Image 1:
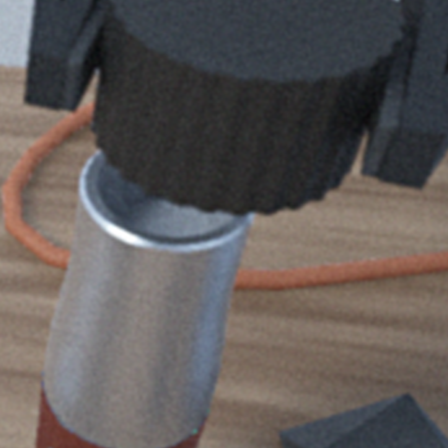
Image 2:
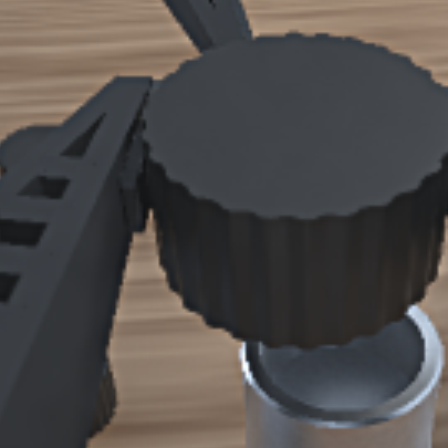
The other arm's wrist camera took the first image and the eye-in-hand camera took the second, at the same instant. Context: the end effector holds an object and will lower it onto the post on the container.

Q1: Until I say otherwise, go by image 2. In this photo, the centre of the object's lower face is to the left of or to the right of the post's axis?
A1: Left
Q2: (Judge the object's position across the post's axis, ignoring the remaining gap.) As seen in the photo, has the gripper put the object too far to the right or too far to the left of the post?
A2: It has put it too far to the left.
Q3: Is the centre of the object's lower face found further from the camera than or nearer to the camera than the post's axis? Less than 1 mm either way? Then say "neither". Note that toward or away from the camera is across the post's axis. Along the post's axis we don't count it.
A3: Further
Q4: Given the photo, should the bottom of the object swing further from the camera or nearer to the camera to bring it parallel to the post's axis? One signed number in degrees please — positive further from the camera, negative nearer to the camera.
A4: -2
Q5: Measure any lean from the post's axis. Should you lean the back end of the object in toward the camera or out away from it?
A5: away
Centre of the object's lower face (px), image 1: (220, 132)
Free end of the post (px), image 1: (168, 186)
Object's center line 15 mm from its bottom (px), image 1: (252, 4)
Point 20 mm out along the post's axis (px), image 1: (199, 40)
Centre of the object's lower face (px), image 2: (300, 241)
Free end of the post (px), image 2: (342, 346)
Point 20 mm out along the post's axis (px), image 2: (348, 195)
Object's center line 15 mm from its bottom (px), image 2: (299, 115)
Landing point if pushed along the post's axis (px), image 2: (300, 323)
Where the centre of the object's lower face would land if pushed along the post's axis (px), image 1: (199, 213)
